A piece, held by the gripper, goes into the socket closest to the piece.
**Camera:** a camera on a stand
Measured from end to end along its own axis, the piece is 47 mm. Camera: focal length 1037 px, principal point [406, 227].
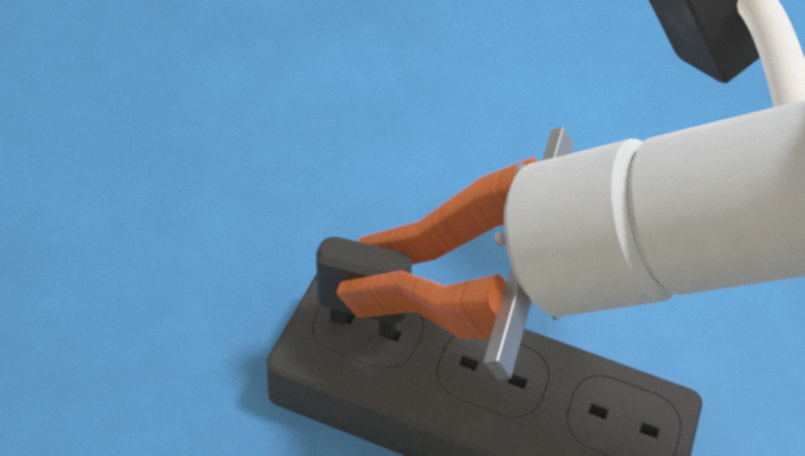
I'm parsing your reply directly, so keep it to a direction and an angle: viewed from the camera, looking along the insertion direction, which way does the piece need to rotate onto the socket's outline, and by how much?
clockwise 5.0°
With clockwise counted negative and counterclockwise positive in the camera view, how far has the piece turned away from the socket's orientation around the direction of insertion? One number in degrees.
+5.0°
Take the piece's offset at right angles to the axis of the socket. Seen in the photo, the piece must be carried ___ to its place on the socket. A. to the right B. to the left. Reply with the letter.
A
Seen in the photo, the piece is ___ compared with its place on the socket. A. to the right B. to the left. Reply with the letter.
B
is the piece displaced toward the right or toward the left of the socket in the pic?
toward the left
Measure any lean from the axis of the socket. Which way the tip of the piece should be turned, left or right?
It should be turned to the left.
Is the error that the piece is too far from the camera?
No
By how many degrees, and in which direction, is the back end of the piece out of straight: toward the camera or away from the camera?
3.2°, away from the camera
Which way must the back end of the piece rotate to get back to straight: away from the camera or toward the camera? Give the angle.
Toward the camera, 3.2°
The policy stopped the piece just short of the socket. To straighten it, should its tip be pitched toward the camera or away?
Its tip should be pitched away from the camera.
